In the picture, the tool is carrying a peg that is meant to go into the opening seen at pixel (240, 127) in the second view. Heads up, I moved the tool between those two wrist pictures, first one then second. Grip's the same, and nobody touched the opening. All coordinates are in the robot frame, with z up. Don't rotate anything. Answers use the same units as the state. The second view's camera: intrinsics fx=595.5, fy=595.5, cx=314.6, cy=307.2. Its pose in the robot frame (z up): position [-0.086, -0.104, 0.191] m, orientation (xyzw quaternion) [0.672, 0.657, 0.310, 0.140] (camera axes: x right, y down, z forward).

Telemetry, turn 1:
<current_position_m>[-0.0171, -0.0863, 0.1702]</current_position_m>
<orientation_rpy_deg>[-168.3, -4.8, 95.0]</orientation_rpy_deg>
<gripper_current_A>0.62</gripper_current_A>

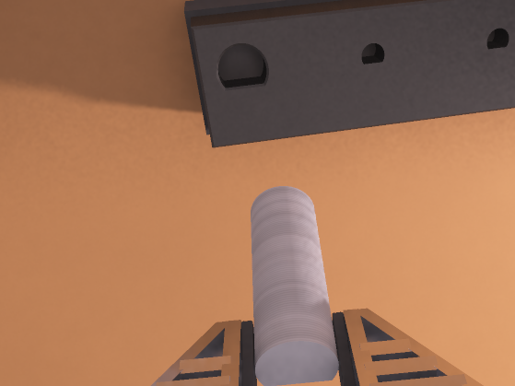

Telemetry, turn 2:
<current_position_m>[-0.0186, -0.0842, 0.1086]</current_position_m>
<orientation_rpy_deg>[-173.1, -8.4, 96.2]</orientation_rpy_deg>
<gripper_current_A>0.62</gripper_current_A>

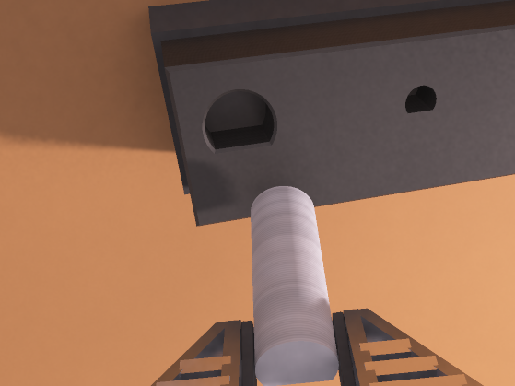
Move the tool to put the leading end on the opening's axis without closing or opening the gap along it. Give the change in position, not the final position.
[-0.0166, -0.0079, 0.0000]

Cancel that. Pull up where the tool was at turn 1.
[-0.0171, -0.0863, 0.1702]

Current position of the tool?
[-0.0186, -0.0842, 0.1086]

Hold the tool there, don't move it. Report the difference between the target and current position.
[0.0000, 0.0000, 0.0000]
